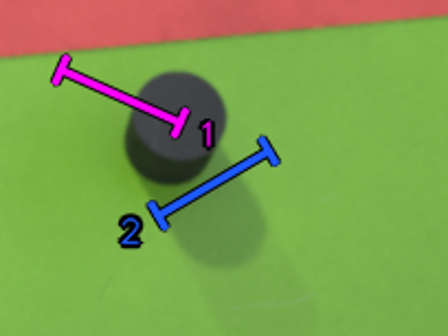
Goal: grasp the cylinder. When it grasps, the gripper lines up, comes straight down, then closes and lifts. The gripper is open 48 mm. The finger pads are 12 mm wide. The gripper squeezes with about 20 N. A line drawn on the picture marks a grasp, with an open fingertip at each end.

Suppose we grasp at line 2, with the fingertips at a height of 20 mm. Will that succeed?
No.
